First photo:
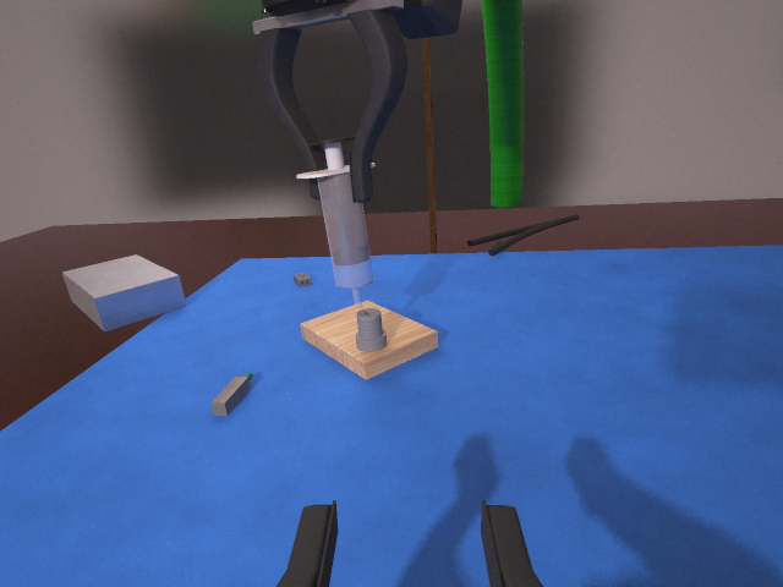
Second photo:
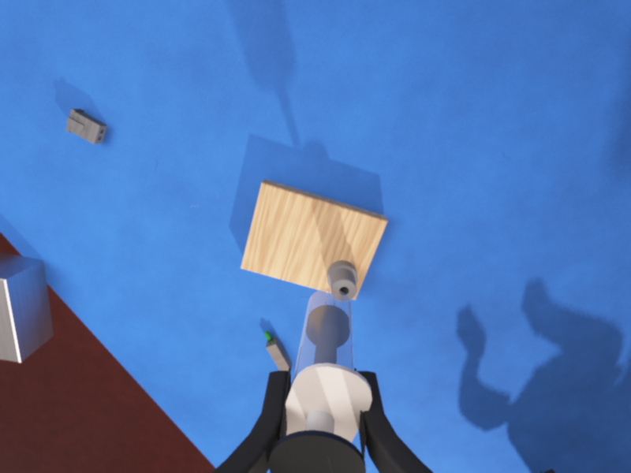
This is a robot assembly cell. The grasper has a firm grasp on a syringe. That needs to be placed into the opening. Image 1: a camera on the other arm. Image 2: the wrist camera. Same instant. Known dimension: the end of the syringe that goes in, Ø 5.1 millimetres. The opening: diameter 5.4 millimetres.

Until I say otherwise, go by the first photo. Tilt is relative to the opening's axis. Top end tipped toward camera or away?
away
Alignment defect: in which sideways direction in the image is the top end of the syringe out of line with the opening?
Left
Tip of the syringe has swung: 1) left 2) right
2
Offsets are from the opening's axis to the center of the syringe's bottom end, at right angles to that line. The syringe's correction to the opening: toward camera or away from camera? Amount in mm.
Toward camera, 5 mm.
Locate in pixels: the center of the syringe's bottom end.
(359, 307)
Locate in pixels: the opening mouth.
(368, 312)
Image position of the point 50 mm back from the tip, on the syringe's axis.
(345, 224)
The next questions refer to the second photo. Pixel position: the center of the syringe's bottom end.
(330, 291)
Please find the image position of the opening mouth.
(344, 290)
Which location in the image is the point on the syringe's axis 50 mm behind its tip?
(325, 354)
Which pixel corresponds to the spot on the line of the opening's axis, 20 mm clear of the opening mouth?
(346, 311)
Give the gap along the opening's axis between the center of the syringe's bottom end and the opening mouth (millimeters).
2 mm
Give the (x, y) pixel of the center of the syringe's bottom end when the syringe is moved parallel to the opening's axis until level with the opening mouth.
(330, 289)
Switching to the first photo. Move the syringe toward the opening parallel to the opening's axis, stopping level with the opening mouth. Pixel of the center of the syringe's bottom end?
(359, 310)
